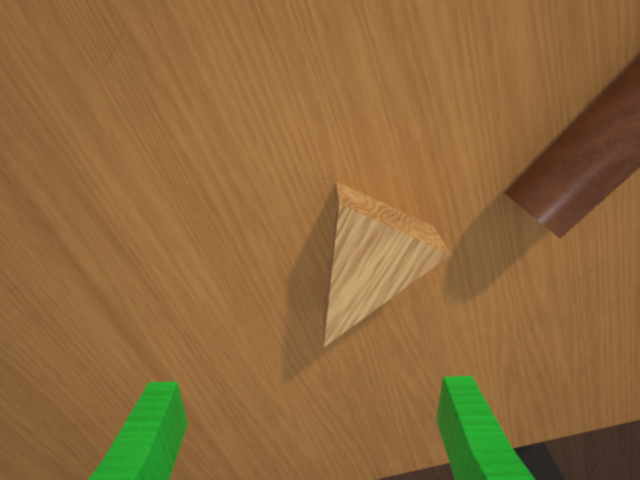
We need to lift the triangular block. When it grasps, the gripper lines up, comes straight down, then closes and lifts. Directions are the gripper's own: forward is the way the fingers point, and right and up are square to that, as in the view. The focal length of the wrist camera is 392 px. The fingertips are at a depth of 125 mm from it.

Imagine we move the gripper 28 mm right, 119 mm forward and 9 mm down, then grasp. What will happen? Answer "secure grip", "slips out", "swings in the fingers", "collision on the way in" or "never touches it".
collision on the way in

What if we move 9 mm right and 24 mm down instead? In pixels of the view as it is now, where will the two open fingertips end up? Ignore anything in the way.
(222, 452) and (457, 448)

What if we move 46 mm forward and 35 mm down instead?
(226, 374) and (402, 371)

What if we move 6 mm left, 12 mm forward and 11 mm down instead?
(182, 398) and (410, 394)

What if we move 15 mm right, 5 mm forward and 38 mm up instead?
(215, 296) and (502, 291)
